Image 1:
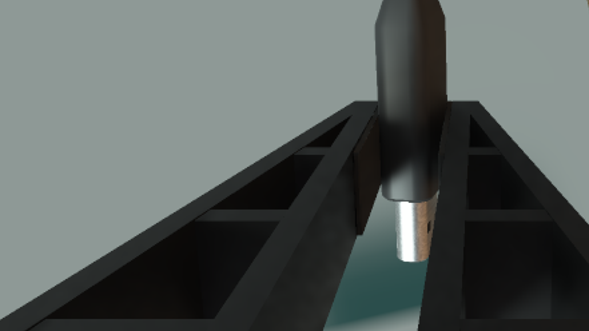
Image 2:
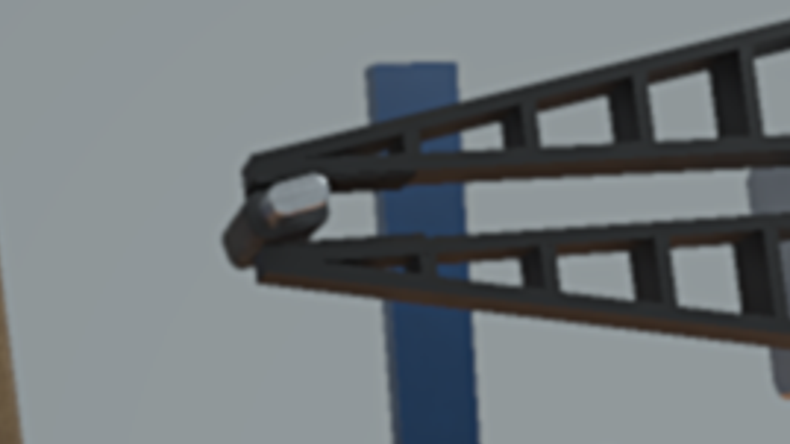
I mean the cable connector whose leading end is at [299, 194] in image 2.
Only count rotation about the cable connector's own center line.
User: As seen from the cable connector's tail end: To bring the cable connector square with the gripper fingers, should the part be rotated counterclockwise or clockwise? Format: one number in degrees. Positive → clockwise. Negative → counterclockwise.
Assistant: -12.6
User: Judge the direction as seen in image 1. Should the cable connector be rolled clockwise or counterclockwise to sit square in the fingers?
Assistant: Counterclockwise
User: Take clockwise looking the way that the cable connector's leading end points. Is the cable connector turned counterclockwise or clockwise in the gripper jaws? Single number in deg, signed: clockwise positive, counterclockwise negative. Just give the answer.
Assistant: 12.6
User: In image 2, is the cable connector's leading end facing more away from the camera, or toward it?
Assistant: Toward
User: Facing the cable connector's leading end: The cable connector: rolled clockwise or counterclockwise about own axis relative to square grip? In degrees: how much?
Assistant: 12.6 deg counterclockwise
